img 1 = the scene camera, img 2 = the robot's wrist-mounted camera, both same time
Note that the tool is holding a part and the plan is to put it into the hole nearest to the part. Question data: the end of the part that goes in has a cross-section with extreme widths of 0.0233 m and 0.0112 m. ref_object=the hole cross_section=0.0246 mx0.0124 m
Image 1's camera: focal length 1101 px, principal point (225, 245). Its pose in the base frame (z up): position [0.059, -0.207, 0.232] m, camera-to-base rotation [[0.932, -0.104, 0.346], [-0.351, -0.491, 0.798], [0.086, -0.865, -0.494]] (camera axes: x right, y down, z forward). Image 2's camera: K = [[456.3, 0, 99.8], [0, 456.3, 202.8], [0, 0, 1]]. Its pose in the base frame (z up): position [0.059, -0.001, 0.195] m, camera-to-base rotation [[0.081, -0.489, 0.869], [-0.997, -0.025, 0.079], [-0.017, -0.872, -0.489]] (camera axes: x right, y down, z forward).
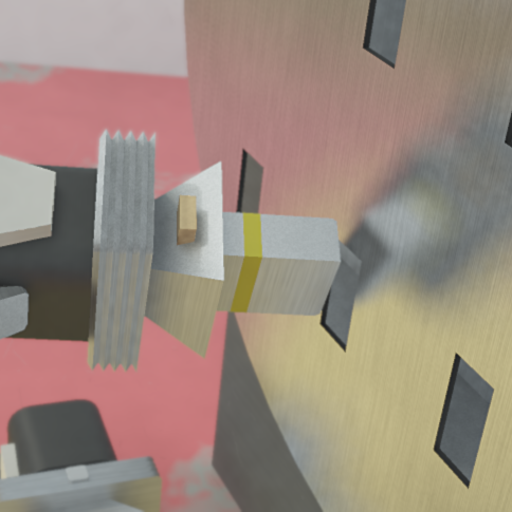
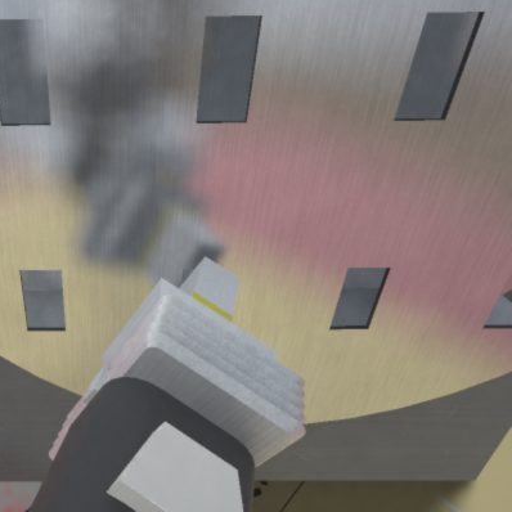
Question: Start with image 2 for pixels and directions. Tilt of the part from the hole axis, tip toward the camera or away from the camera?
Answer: Away

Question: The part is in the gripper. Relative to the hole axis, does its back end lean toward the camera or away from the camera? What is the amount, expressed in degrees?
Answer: 7° toward

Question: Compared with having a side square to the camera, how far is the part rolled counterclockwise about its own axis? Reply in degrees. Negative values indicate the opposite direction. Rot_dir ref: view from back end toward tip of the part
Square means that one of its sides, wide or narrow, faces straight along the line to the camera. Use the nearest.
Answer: -19

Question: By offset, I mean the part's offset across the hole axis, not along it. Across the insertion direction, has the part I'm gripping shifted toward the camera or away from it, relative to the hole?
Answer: It has shifted toward the camera.

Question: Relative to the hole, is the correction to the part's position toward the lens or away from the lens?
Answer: Away from the lens

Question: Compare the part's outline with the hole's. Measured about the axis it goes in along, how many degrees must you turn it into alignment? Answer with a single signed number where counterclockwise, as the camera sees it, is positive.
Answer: +26 degrees

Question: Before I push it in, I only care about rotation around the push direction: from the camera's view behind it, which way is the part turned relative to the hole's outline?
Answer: Clockwise
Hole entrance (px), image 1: (339, 294)
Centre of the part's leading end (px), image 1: (328, 268)
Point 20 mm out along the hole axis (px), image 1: (261, 308)
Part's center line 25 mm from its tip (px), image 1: (217, 262)
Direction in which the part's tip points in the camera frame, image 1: [0.99, 0.06, 0.12]
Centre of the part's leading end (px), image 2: (200, 291)
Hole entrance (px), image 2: (200, 300)
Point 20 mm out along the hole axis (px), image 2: (213, 351)
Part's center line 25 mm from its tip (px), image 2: (182, 351)
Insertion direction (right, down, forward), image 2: [0.01, -0.49, 0.87]
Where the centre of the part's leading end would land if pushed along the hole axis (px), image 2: (198, 283)
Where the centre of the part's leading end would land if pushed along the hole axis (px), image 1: (341, 266)

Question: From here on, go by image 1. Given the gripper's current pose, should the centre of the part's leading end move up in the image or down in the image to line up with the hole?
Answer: Down

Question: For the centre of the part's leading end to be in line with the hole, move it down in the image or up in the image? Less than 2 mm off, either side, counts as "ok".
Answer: Down
